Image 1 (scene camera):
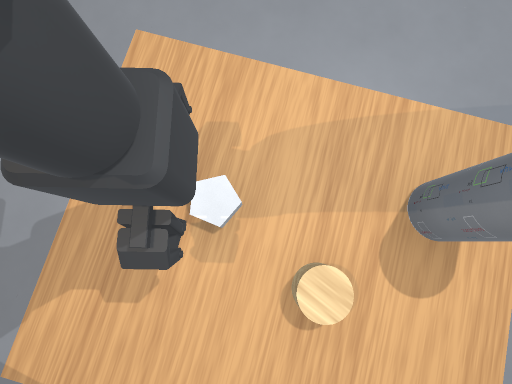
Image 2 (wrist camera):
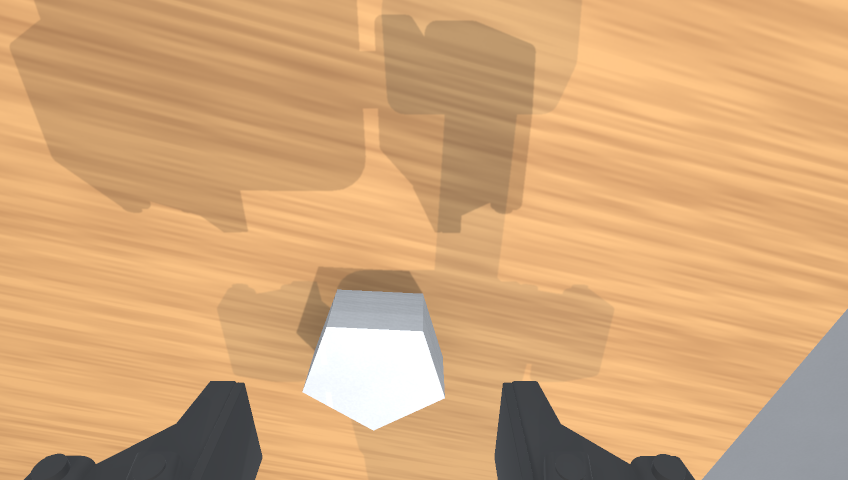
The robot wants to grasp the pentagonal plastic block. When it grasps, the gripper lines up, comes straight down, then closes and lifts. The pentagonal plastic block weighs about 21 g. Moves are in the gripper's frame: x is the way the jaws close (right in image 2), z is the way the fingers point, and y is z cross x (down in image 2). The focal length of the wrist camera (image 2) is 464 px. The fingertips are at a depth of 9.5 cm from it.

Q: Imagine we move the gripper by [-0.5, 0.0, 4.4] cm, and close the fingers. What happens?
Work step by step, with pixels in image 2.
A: Open fingertips: [285, 296] and [458, 297]
Their height above the table: 1.1 cm
Way in: clear.
The fingers overlap it by 0.8 cm from their tips.
Width at the pads: 2.9 cm
Once gripped, the pads press on it about 20° from head-on.
Weight: about 21 g
Center of mass: [376, 356], 1.7 cm horizontally from the middle of where it's gripped
The pads can hold that.
Answer: It's held firmly, and lifts cleanly.

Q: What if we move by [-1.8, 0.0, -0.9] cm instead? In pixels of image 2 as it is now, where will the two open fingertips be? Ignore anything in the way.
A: [146, 458] and [411, 458]

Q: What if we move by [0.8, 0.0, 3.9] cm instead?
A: [327, 307] and [506, 307]
